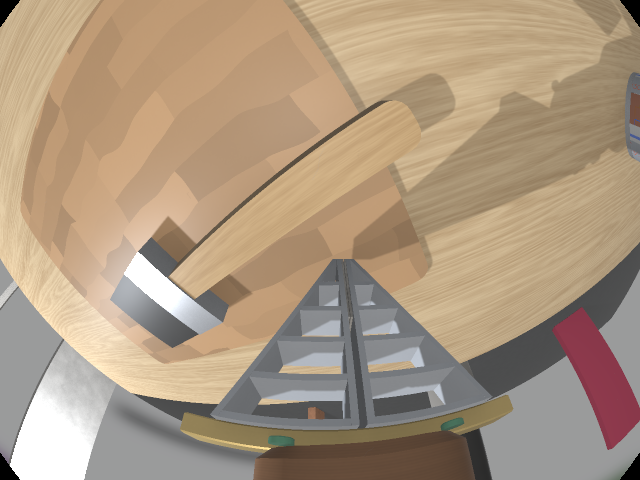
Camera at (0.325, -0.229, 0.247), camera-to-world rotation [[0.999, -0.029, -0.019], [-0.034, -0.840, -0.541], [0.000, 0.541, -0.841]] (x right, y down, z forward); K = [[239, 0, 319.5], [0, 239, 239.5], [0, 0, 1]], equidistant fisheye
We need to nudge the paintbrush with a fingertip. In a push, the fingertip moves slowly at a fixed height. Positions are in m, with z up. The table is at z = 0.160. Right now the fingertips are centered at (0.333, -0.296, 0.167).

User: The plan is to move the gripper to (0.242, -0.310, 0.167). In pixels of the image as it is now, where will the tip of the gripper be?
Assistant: (174, 289)

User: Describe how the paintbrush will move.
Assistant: It slides along with almost no turn.

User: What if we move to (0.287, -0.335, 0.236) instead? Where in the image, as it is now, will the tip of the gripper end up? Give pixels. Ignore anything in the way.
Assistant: (234, 445)
